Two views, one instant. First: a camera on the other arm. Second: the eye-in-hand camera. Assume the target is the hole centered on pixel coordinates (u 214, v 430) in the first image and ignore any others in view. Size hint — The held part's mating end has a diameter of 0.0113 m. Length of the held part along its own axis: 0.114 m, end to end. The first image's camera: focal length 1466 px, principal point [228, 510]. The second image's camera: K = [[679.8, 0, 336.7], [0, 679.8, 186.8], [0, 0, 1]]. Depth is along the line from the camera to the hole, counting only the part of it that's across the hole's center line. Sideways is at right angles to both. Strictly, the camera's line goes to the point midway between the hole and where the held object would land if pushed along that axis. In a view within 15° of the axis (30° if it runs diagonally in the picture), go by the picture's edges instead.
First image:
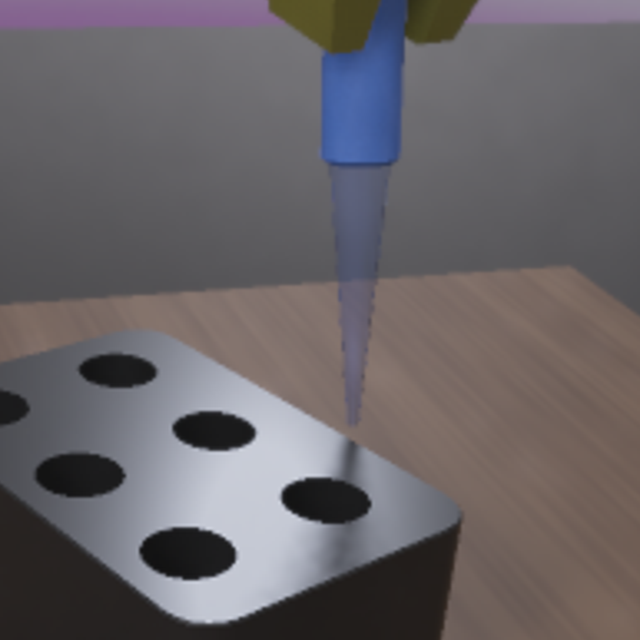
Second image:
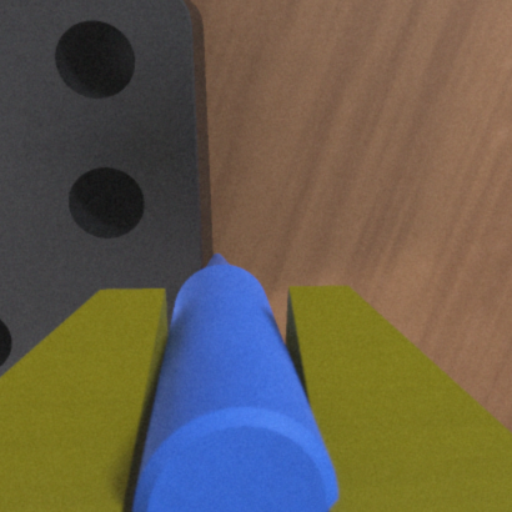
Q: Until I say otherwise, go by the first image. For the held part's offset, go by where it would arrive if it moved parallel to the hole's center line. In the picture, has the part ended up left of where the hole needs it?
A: No
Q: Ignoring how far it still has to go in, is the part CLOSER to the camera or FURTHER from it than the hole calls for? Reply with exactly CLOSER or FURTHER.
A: FURTHER
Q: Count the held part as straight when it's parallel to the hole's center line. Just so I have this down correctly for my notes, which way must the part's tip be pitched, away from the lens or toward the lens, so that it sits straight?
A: Away
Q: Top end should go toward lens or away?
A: toward
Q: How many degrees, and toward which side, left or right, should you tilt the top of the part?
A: 4.7 degrees, right
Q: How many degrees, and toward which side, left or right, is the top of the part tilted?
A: 4.7 degrees, left
